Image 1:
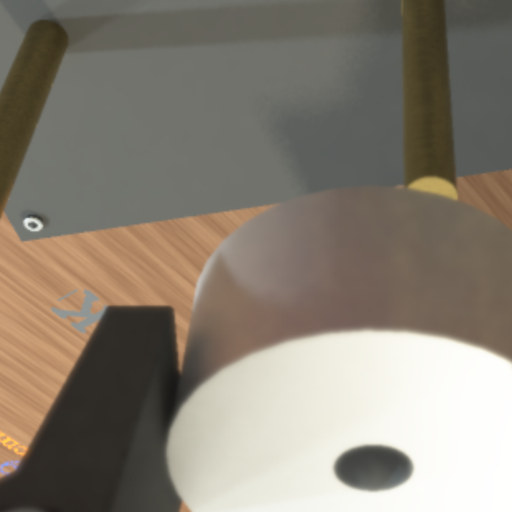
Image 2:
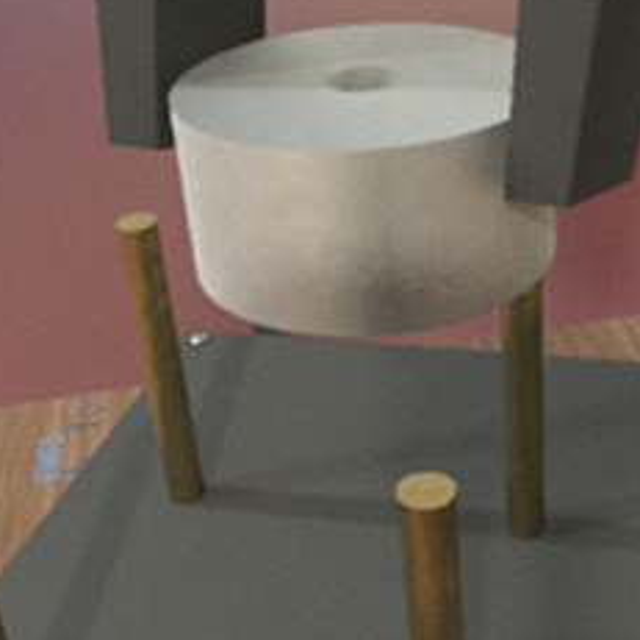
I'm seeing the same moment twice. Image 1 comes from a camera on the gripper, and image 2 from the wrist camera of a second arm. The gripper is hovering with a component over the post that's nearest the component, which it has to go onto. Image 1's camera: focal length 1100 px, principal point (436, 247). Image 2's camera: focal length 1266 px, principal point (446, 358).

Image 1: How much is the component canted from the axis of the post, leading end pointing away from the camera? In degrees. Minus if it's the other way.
0

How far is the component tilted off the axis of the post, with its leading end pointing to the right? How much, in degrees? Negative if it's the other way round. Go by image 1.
0

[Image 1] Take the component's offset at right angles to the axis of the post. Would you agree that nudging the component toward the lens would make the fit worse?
Yes

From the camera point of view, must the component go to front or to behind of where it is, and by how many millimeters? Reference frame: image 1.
To behind, 6.2 mm

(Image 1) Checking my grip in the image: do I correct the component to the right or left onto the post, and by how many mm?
Right, 7.3 mm

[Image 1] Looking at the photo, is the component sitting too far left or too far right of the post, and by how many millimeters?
Too far left, 7.3 mm
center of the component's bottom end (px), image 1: (376, 321)
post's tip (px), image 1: (430, 198)
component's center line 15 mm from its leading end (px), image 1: (374, 422)
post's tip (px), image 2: (426, 490)
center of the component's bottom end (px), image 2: (377, 249)
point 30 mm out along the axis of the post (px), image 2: (411, 278)
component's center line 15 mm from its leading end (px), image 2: (367, 130)
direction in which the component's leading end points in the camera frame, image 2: [0.05, 0.86, 0.51]
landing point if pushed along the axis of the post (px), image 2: (394, 452)
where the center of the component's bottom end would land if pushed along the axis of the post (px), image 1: (378, 164)

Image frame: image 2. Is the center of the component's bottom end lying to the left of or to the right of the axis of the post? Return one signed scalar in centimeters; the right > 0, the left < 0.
-0.38
